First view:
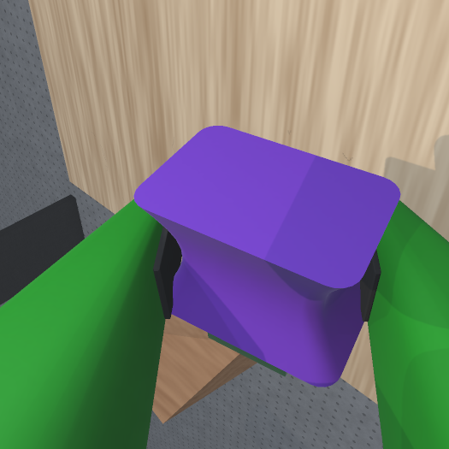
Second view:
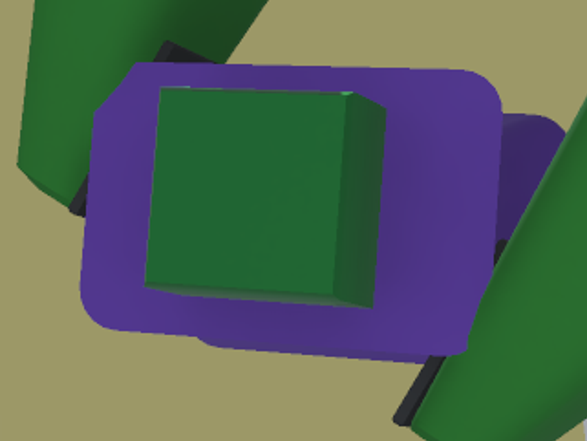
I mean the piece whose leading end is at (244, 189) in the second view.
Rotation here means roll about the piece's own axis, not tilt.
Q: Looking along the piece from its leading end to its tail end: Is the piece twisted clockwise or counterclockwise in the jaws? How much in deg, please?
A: 27 degrees counterclockwise
